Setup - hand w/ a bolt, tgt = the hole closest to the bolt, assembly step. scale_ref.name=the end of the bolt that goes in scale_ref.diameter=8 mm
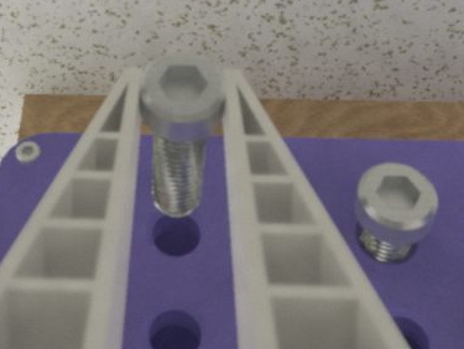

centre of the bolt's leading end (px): (176, 196)
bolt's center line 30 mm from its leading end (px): (182, 85)
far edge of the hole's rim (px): (176, 209)
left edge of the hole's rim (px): (151, 230)
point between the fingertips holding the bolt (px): (182, 88)
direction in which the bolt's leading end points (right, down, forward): [0.00, 0.71, 0.70]
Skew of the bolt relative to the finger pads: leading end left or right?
left
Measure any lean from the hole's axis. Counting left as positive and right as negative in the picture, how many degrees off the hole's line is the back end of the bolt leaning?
-2°
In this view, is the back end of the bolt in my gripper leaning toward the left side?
No
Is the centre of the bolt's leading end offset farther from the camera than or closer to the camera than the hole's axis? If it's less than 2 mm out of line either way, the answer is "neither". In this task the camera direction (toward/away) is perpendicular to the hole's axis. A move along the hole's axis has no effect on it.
neither
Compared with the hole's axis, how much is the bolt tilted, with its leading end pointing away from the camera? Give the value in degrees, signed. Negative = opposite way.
+3
